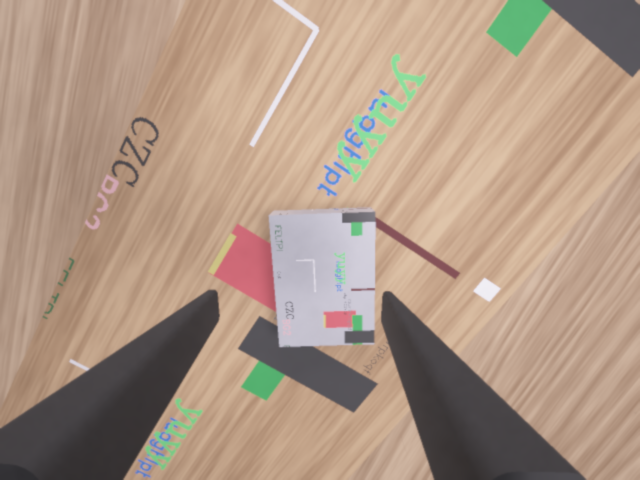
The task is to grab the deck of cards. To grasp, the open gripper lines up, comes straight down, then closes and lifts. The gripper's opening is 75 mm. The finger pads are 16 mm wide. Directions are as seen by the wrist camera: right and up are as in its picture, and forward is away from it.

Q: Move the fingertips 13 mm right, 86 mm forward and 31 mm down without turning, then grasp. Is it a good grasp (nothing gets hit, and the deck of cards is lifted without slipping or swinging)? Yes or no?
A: Yes
